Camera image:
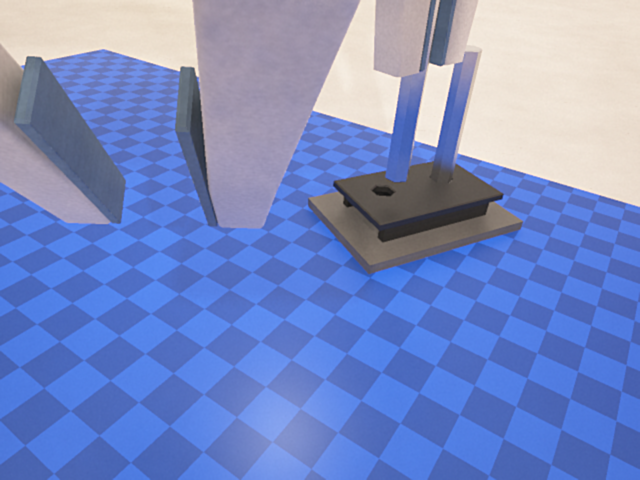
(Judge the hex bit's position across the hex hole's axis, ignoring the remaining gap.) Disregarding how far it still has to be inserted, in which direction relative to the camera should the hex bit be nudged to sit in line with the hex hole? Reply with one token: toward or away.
away
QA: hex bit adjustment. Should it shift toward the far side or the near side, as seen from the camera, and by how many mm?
Far side, 5.1 mm
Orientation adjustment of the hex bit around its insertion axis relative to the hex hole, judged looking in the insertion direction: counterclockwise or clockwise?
clockwise
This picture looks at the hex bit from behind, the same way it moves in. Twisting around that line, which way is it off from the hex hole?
Counterclockwise.
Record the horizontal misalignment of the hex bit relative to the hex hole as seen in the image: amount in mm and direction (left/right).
3.7 mm right
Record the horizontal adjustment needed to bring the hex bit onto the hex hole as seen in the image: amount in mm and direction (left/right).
3.7 mm left
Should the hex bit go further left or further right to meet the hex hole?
left
